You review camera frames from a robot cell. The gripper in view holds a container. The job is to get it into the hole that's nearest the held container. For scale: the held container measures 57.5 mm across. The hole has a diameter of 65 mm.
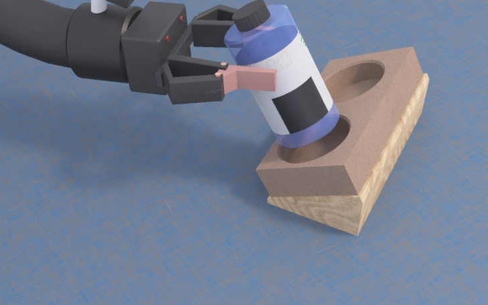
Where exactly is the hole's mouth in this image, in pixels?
(313, 137)
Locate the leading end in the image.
(309, 128)
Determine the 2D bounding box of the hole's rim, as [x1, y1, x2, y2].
[279, 115, 348, 161]
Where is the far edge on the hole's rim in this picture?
(305, 122)
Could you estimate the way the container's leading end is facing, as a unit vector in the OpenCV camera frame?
[0.48, 0.75, 0.45]
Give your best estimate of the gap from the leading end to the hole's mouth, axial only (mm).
7.2
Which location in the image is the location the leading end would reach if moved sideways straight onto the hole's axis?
(310, 131)
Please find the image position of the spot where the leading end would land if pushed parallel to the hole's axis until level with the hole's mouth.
(312, 135)
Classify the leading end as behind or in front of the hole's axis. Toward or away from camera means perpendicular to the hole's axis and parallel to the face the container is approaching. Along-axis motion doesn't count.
Behind
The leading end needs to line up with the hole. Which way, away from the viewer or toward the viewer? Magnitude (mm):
5.0 mm toward
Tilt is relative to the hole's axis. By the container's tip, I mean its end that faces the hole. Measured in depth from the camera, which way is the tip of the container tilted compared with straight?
Toward the camera
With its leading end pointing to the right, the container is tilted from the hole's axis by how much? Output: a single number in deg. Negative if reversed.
0.9
